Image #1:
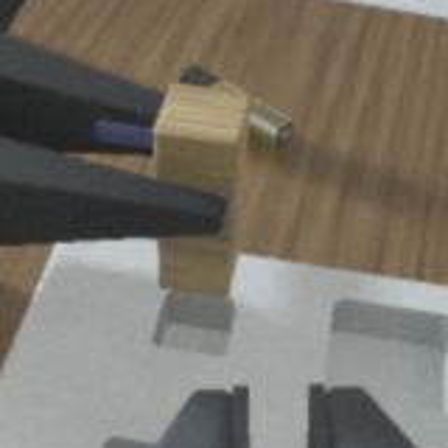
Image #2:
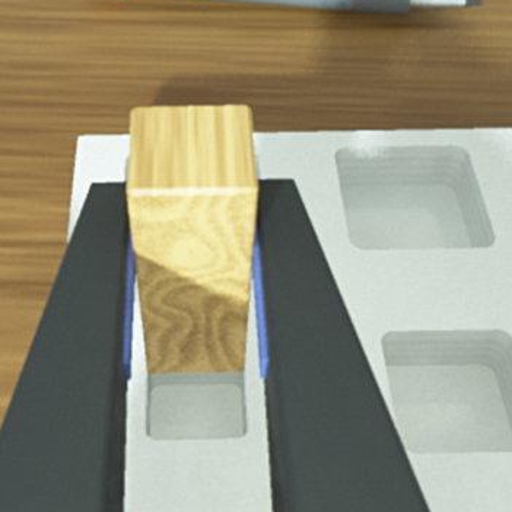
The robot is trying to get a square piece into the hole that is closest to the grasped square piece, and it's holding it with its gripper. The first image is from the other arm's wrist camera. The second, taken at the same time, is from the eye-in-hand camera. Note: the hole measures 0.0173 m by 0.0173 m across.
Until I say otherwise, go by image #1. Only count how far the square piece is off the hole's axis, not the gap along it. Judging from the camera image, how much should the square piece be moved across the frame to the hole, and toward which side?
0.8 mm toward the left

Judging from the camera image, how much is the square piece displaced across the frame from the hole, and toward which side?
0.8 mm toward the right
